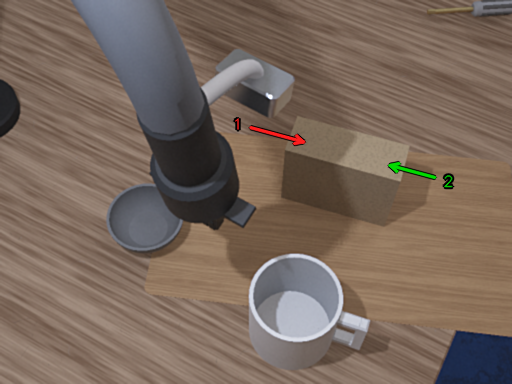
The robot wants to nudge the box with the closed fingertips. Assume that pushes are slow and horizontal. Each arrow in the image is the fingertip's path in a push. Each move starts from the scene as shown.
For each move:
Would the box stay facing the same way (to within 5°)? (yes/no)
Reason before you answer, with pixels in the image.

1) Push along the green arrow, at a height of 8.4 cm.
Center of mass: [342, 173]
Path: [434, 177] to [390, 165]
The line of the push goes through the center of mass.
That leaves almost no lever to turn it.
Answer: yes

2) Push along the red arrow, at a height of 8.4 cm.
Center of mass: [342, 173]
Path: [250, 127] to [303, 141]
The line of the push goes through the center of mass.
That leaves almost no lever to turn it.
Answer: yes
